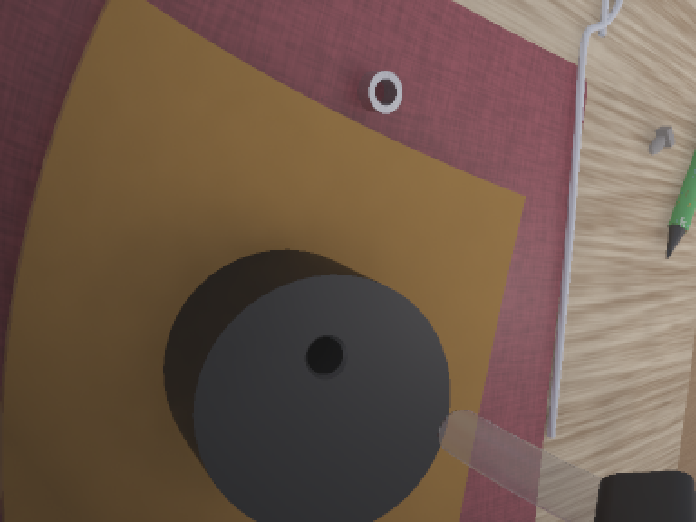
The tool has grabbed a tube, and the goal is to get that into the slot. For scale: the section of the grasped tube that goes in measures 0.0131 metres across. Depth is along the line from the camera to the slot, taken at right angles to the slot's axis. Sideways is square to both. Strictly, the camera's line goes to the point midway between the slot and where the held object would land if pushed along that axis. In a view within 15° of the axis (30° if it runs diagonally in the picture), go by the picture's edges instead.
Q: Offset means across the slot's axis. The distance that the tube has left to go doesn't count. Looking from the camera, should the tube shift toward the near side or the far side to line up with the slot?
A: Far side
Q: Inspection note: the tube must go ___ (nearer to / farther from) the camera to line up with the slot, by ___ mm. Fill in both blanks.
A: Farther from, 3.7 mm
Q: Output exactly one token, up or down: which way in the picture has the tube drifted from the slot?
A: up
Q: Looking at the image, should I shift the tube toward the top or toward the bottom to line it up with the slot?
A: Shift it toward the bottom of the image.
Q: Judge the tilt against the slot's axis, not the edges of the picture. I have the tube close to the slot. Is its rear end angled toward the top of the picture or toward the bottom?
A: Bottom
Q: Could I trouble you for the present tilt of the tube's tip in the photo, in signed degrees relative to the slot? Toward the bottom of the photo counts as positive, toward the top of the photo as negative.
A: -3.6°
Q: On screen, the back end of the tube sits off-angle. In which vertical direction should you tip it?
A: Up
